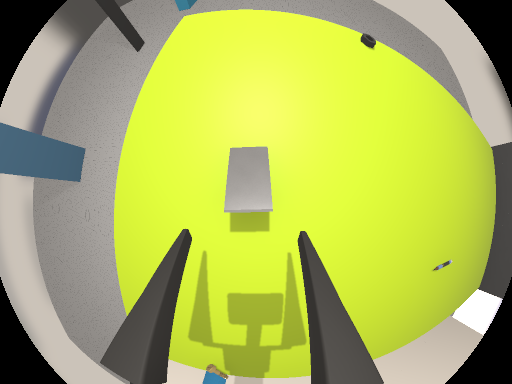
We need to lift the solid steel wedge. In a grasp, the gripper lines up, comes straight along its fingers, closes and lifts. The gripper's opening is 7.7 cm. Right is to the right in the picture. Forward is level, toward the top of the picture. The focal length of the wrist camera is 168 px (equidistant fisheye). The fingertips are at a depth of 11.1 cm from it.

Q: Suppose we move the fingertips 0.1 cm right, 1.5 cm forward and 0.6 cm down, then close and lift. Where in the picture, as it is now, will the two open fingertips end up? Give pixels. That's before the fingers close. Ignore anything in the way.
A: (194, 212) and (299, 213)

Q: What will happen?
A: The fingers miss it, and close on air.

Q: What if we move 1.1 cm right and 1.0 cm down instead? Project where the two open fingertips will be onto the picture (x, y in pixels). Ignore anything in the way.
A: (208, 231) and (310, 232)

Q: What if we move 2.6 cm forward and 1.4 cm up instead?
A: (180, 197) and (305, 198)

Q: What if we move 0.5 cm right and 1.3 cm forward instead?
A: (195, 215) and (306, 216)
